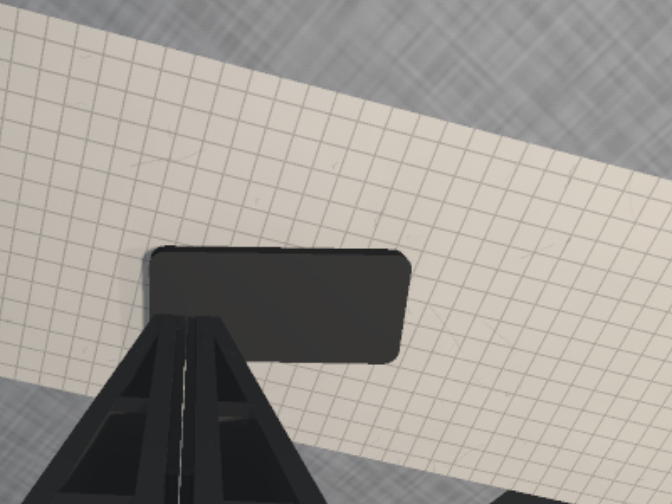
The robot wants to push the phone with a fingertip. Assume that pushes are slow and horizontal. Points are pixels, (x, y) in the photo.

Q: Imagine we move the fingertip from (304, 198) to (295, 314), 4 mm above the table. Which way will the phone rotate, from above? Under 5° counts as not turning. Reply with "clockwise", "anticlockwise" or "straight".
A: clockwise
